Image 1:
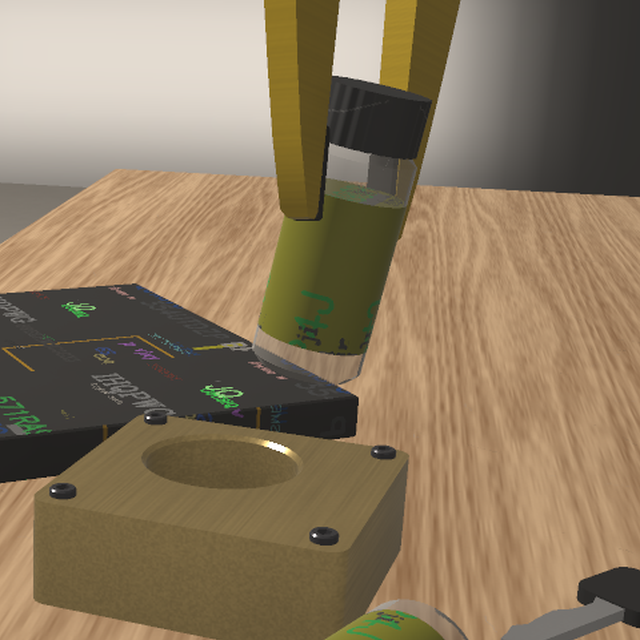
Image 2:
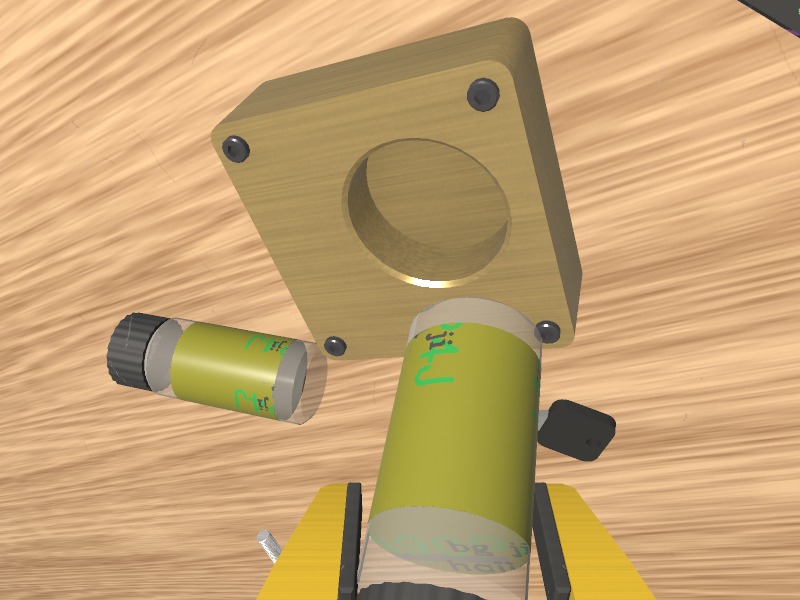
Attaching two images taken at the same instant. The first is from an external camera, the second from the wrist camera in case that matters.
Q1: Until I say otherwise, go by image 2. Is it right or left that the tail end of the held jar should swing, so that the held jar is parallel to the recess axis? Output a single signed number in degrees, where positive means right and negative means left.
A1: -7
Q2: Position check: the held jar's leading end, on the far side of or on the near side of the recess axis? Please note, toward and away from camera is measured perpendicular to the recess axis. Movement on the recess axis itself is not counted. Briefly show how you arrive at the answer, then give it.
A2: Image 2: leading end at x=476, y=333, recess at x=424, y=218
Image 1: leading end at x=303, y=367, recess at x=222, y=460
Let g be the gap along the axis, d the offset away from image 2's camera, and s the offset to the right in image 2
s ≈ 17.3 mm
In image 2 it looks 15.3 mm out along the axis: 0.59 g + 0.8 d - 0.09 s = 15.3
In image 1 it looks 21.3 mm out along the axis: 0.94 g - 0.26 d + 0.22 s = 21.3
Solving: g = 20.3 mm, d = 6.1 mm
Answer: Far side
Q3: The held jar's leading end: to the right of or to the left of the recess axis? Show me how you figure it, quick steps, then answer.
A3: Leading end at x=476, y=333, recess at x=424, y=218
Gap along the axis ≈ 20.3 mm
Pushed straight in, it lands at x=494, y=268
Its miss has a component of 83.6 px right
Scale that way ≈ 4.83 px/mm
Offset = 83.6 / 4.83 = 17.3 mm
Answer: Right
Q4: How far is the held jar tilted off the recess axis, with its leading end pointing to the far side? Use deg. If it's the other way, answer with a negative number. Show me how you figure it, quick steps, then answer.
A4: Leading end at x=476, y=333
30 mm back along its center line: x=456, y=480
If it were straight, that would be at x=439, y=460
The difference has a component of 14.8 px to the far side
At about 3.76 px/mm, that's 14.8 / 3.76 = 3.9 mm
Its tail end leans asin(3.9 / 30) = 7° that way, so its leading end points to the near side
Answer: -7
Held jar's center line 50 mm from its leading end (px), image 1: x=361, y=146
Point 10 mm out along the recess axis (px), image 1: x=224, y=417
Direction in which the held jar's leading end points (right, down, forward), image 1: [-0.20, 0.92, 0.32]
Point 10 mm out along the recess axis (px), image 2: x=411, y=246
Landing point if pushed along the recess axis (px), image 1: x=298, y=454
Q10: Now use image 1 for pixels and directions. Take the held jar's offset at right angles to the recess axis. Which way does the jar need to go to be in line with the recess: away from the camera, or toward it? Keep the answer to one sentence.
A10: It needs to go toward the camera.
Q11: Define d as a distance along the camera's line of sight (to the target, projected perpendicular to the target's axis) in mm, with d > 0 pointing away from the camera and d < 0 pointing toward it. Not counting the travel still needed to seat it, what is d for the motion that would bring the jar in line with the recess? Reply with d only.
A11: -7.0
